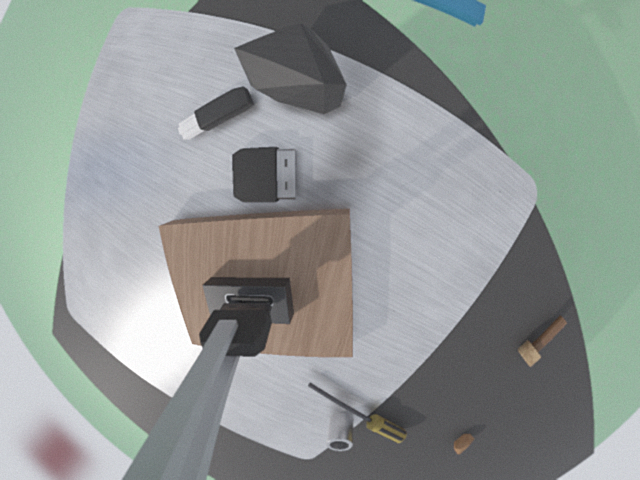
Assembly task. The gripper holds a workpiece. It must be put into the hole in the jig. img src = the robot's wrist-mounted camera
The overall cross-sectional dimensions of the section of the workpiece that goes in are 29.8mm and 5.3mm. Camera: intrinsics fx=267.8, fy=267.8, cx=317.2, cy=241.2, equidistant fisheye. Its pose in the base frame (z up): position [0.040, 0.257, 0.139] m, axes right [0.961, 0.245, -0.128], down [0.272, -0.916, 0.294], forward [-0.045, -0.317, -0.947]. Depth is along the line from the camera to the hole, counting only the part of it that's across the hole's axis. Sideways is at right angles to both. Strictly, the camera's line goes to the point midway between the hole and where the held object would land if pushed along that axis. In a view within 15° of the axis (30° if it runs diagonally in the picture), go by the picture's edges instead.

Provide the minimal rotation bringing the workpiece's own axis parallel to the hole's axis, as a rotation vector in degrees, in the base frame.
[1, -7, 0]
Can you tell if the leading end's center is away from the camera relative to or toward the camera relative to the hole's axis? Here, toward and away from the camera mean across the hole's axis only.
away
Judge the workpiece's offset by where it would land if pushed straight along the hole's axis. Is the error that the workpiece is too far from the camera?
Yes
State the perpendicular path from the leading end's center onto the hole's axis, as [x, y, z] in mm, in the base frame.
[-0.6, 1.6, 0.0]
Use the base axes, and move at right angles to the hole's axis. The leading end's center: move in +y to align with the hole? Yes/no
yes
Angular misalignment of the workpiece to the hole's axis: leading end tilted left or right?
left
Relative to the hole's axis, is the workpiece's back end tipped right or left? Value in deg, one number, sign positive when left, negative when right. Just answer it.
-6
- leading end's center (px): (246, 306)
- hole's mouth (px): (248, 300)
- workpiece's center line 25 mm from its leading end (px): (235, 332)
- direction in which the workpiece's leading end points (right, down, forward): [0.01, -0.32, 0.95]
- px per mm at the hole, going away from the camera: 1.3
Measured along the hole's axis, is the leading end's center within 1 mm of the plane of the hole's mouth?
no
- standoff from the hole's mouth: 4.6 mm
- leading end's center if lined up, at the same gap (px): (246, 303)
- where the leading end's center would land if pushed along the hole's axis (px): (249, 302)
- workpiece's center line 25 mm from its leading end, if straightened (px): (229, 331)
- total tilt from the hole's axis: 7°
